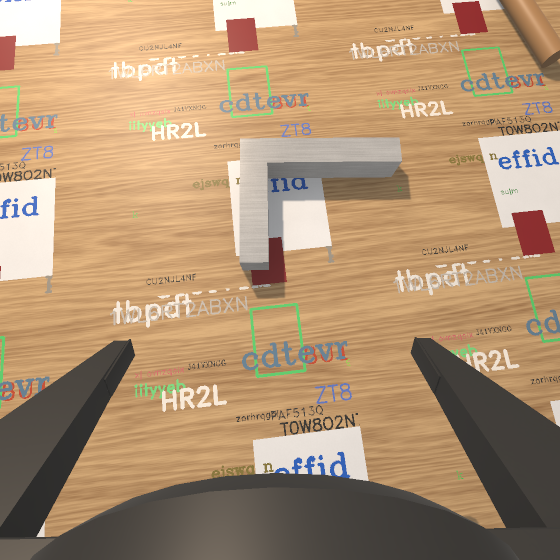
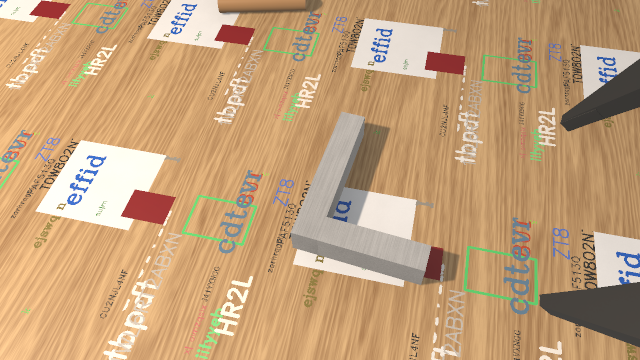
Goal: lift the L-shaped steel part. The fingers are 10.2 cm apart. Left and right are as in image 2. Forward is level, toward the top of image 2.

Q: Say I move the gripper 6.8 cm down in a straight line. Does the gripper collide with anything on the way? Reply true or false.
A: false
